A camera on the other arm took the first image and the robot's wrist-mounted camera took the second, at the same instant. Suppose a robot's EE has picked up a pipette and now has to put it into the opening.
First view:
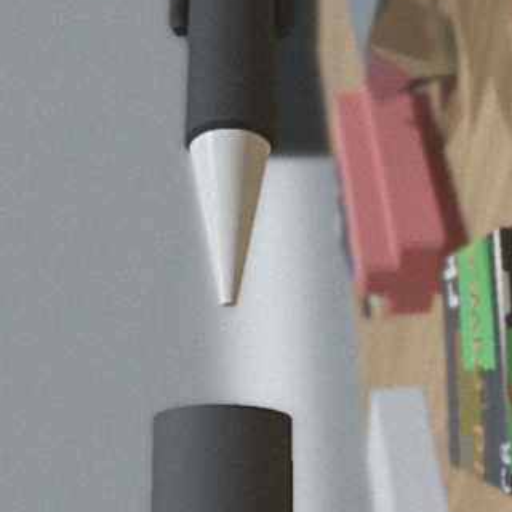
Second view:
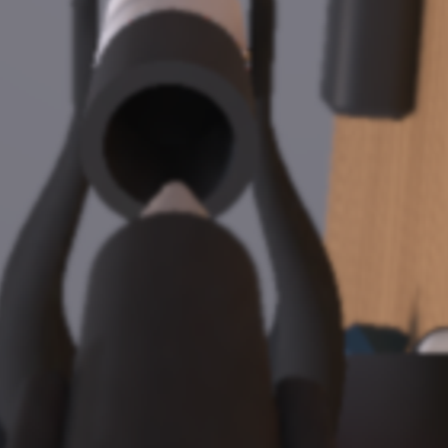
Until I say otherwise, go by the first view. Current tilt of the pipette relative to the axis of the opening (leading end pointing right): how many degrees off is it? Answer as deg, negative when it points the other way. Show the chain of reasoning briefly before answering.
Leading end at (229, 305)
30 mm back along its center line: (230, 105)
If it were straight, that would be at (230, 105)
The difference has a component of 0.7 px right
At about 7.14 px/mm, that's 0.7 / 7.14 = 0.1 mm
Its rear end leans asin(0.1 / 30) = 0° that way
Answer: 0

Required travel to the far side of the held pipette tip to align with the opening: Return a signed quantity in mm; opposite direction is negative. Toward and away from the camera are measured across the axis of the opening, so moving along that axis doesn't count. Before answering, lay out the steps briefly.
The first view: leading end at (229, 305), opening at (222, 420)
The second view: leading end at (175, 194), opening at (169, 147)
Let g be the gap along the axis, d the offset away from the first view's camera, and s the offset to the right in the first view
s ≈ 0.7 mm
In the first view it looks 14.4 mm out along the axis: 0.98 g - 0.22 d = 14.4
In the second view it looks 4.2 mm out along the axis: 0.28 g - 0.96 d - 0.02 s = 4.2
Solving: g = 14.7 mm, d = -0.1 mm
Answer: 0.1
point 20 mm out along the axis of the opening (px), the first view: (223, 267)
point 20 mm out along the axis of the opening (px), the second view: (166, 213)
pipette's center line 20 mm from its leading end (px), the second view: (174, 274)
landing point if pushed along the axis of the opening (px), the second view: (176, 147)
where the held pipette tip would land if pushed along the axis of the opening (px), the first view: (228, 420)
